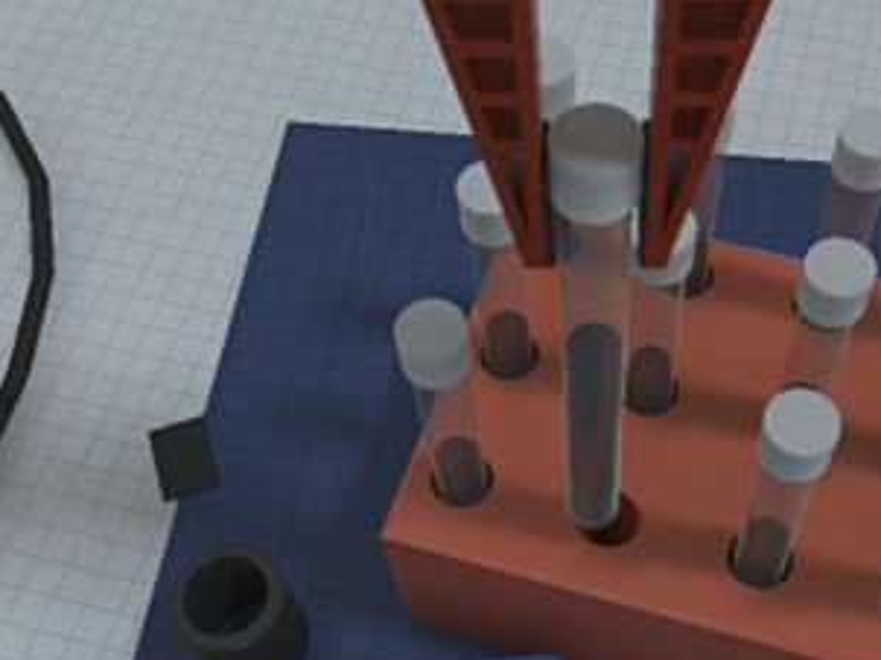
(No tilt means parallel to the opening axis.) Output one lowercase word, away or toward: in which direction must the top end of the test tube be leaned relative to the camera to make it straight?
toward
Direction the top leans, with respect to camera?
Away from the camera.
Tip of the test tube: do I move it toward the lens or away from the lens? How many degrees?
Away from the lens, 2°
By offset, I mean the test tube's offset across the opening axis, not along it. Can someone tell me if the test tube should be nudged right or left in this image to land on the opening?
It should be nudged right.
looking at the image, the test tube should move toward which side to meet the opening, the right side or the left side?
the right side
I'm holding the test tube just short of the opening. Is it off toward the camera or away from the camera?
It's off toward the camera.
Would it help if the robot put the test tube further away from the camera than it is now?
Yes
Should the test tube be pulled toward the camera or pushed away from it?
pushed
